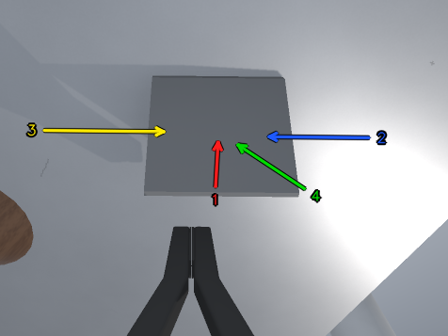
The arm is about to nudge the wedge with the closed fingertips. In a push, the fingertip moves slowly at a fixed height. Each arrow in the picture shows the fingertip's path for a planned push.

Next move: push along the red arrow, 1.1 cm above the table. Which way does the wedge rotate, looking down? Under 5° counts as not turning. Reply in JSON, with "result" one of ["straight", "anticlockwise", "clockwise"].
{"result": "straight"}
